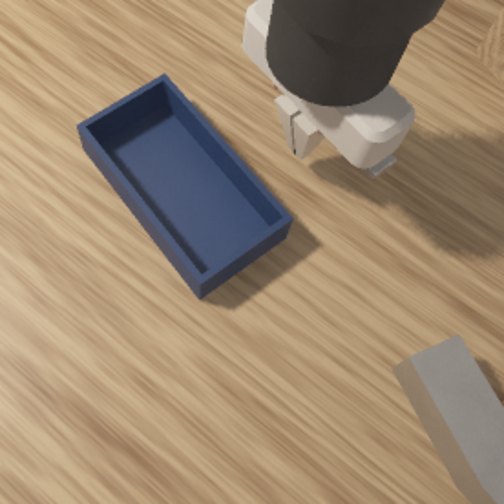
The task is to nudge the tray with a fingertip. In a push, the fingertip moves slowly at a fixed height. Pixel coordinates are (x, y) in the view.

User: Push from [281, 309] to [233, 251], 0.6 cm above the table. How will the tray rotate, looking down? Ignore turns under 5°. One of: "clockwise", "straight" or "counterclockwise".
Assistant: straight

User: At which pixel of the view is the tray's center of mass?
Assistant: [181, 185]

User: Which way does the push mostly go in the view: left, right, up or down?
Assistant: up
